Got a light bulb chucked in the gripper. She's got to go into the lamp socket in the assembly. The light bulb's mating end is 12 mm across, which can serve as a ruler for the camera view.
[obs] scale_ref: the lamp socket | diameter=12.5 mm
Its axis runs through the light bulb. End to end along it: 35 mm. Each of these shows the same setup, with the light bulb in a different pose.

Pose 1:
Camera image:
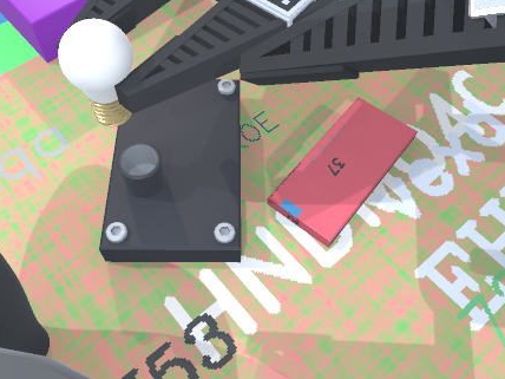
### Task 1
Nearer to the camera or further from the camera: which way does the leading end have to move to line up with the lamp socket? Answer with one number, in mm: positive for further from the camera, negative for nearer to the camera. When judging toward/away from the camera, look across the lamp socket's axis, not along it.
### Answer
-8.7
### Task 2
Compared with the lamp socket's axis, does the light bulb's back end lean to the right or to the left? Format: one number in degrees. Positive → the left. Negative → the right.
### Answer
0
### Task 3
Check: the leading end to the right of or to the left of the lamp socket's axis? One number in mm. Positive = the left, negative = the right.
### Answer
3.6
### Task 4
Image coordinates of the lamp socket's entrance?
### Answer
(139, 159)
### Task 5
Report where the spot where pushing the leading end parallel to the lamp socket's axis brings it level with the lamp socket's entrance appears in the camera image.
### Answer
(122, 142)

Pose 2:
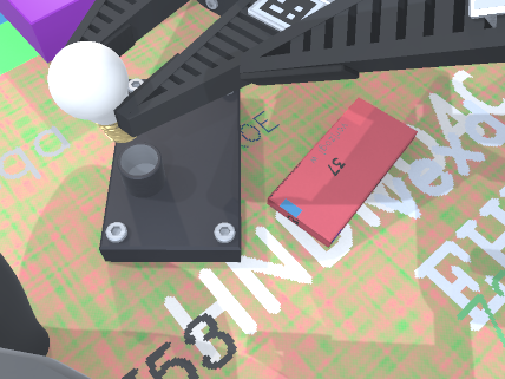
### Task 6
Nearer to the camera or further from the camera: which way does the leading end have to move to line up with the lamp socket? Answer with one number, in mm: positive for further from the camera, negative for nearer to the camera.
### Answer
0.8
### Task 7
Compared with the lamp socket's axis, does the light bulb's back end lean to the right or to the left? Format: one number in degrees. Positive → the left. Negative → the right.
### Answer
13
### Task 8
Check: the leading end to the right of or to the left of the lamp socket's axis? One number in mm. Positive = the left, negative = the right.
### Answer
1.4
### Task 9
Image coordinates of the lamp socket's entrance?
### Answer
(139, 159)
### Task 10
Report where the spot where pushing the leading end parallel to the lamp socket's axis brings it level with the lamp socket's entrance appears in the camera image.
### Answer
(135, 162)

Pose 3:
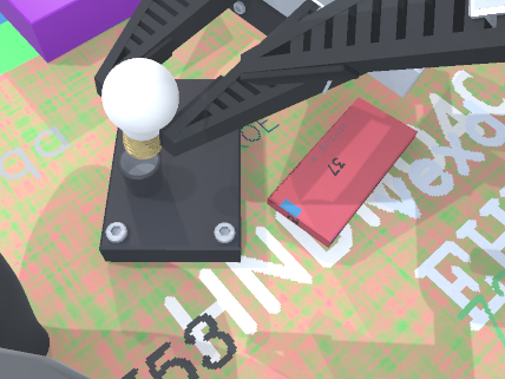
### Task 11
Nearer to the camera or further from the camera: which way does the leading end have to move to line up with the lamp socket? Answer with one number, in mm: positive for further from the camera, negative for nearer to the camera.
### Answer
5.1
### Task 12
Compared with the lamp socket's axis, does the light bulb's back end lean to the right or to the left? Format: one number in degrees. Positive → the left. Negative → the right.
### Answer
-5
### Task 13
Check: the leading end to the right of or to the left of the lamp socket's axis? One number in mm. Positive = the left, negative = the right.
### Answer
-2.6
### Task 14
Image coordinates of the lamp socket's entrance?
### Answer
(139, 159)
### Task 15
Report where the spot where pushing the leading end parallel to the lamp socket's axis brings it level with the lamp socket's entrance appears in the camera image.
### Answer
(150, 170)

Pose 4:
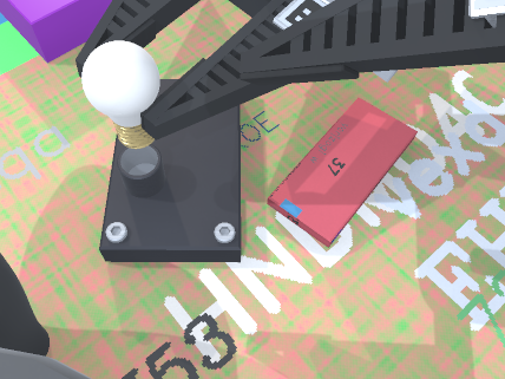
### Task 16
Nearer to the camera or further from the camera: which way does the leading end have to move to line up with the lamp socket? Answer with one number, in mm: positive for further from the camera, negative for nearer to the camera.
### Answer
3.0
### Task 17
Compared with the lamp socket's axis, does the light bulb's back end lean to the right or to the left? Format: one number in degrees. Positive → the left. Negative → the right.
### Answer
2
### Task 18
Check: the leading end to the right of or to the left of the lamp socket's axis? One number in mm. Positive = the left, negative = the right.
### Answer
-1.8
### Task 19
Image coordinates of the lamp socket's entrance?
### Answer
(139, 159)
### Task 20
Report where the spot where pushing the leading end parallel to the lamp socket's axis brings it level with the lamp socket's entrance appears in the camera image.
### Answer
(146, 165)

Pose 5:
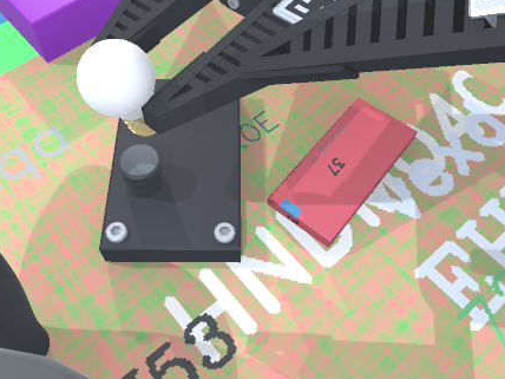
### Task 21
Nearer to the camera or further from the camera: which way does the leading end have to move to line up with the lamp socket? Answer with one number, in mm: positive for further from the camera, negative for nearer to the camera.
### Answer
-0.2
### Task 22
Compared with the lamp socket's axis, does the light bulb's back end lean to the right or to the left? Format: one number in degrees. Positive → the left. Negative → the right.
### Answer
13
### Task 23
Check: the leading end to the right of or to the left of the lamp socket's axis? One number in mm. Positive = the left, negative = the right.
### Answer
-5.6
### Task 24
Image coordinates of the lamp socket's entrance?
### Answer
(139, 159)
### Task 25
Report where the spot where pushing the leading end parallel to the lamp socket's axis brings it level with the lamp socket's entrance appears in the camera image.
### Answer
(155, 155)
